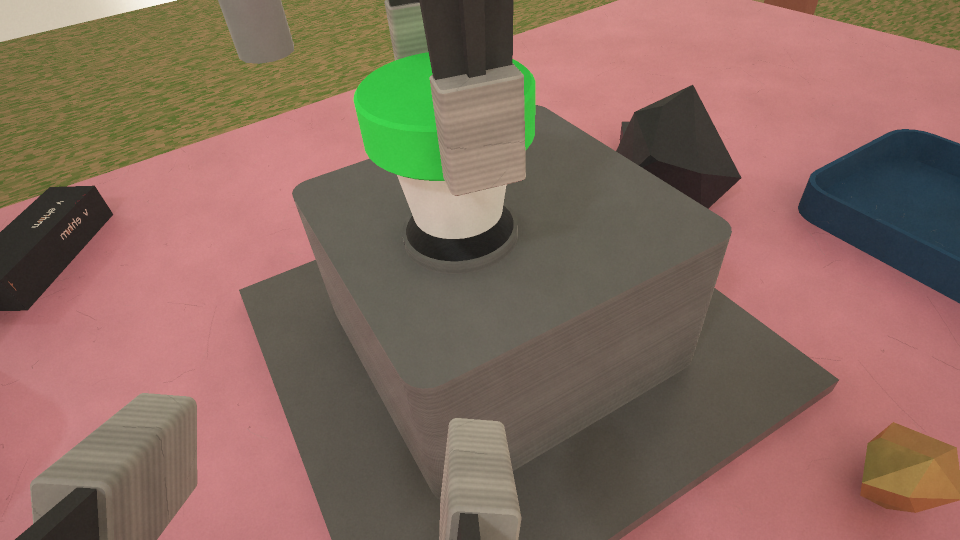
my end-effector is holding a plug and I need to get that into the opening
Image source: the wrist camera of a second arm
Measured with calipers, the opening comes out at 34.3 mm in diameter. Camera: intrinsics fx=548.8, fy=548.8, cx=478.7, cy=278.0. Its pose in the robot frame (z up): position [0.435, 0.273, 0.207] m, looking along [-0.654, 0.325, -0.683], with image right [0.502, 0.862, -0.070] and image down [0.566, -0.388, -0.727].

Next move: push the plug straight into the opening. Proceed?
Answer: Yes. It's lined up and straight, so guide it straight in.
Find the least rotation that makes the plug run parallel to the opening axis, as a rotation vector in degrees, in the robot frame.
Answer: [0, 0, 0]
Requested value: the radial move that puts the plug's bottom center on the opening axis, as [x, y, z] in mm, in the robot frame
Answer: [-0.1, 0.0, 0.0]
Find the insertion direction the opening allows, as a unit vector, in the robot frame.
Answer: [0.00, 0.00, -1.00]
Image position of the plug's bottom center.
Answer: (458, 210)
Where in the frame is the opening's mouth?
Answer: (459, 225)
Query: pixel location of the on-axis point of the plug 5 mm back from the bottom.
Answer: (456, 197)
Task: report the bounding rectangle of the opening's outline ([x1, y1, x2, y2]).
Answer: [406, 194, 513, 261]
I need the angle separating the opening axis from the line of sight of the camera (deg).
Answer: 53 degrees
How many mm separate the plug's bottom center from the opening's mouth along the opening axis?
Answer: 5.8 mm
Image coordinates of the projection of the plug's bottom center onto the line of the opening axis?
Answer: (457, 210)
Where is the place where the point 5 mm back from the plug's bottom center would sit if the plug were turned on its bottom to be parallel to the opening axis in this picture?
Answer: (456, 197)
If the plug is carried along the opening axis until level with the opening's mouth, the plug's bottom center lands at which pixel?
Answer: (459, 225)
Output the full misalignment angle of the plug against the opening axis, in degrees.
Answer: 0 degrees
